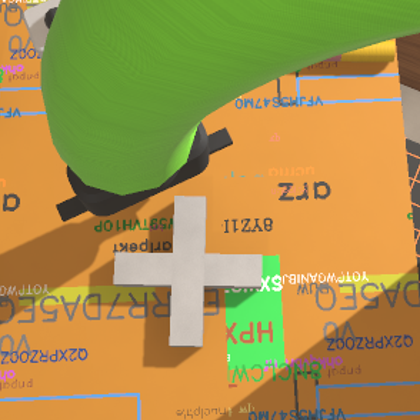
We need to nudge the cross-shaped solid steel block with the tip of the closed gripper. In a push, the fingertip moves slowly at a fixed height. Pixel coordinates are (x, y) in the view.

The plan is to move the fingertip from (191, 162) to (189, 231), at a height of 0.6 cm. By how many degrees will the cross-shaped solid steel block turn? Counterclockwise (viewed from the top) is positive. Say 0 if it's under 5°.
0
